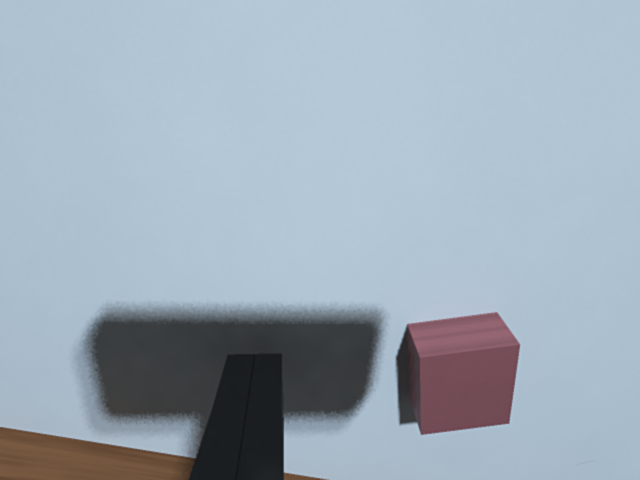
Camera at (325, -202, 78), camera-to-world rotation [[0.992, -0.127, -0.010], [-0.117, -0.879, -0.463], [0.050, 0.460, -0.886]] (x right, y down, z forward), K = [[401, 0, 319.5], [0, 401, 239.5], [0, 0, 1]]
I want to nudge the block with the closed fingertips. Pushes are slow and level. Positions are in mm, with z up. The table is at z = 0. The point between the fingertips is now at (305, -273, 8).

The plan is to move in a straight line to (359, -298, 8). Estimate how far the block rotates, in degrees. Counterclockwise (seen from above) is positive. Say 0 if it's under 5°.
36

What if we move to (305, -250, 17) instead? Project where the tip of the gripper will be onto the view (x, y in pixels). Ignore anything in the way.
(230, 326)

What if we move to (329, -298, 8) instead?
(361, 436)

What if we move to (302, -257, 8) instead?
(229, 327)

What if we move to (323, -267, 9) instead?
(326, 353)
